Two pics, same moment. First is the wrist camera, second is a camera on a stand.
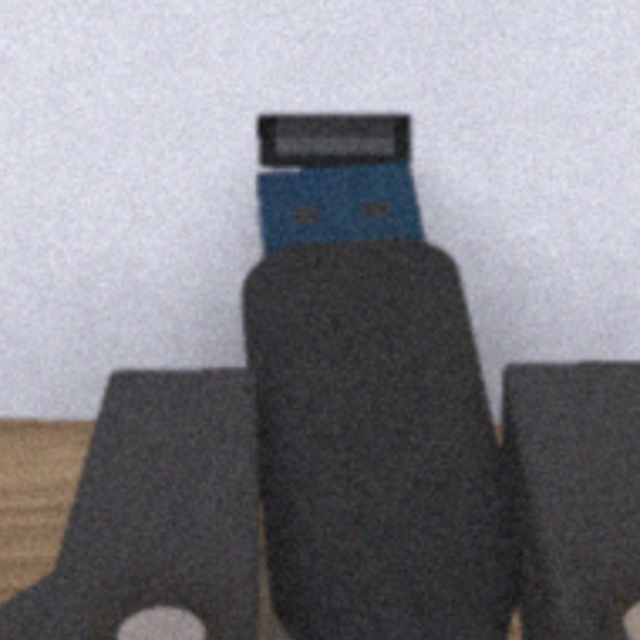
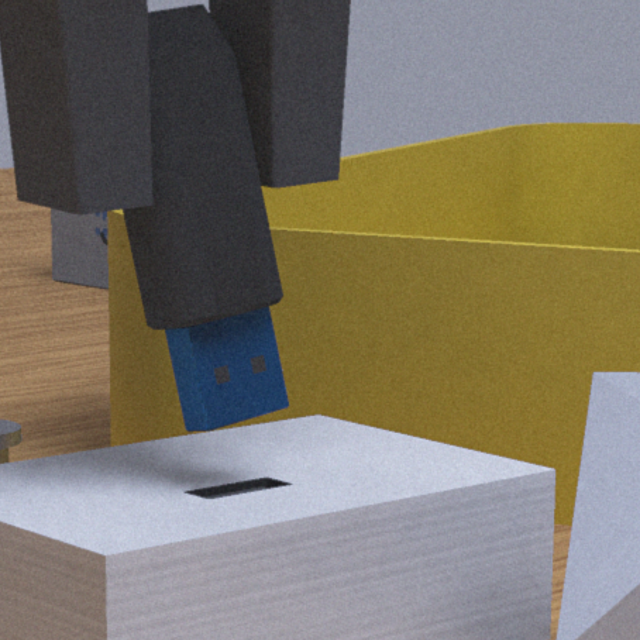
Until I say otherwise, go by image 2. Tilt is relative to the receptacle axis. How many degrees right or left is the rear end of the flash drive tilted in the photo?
12° left.

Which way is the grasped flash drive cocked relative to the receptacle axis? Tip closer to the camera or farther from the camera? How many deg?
4° closer

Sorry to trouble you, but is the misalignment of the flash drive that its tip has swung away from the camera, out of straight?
No
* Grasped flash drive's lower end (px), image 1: x=333, y=187
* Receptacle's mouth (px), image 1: x=334, y=140
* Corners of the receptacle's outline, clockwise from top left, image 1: x=256, y=112, x=412, y=112, x=411, y=168, x=257, y=168
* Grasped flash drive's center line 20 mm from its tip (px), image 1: x=362, y=366
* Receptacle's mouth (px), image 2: x=238, y=488
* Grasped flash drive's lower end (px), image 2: x=238, y=419
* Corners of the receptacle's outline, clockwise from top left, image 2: x=180, y=491, x=267, y=476, x=295, y=484, x=208, y=499
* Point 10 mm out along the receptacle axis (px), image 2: x=238, y=401
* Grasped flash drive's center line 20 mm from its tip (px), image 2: x=202, y=245
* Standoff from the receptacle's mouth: 8.0 mm
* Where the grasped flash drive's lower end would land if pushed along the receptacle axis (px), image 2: x=238, y=488
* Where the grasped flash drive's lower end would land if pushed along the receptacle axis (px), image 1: x=334, y=140
